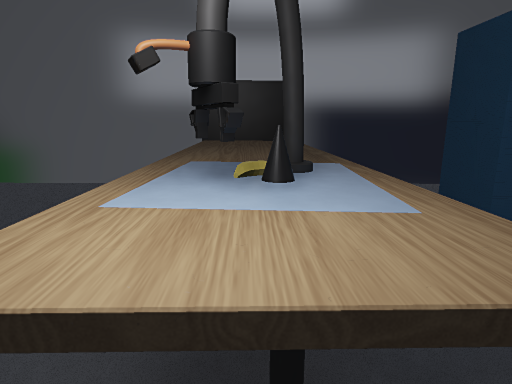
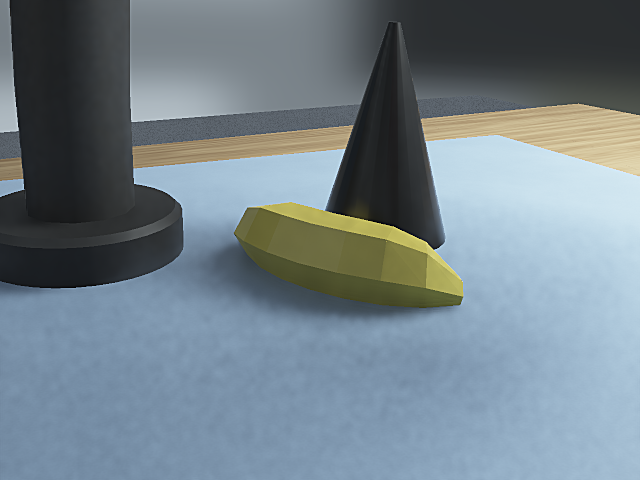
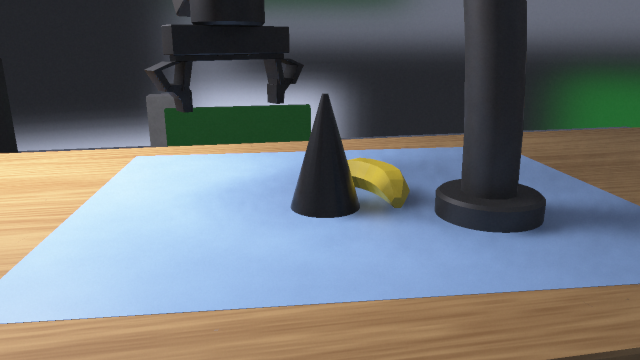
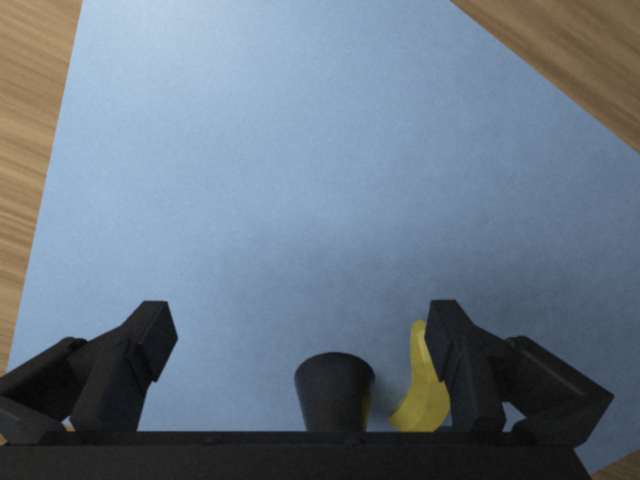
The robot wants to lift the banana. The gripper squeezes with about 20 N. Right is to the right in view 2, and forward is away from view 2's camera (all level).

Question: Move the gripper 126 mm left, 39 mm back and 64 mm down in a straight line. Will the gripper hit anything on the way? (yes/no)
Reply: no
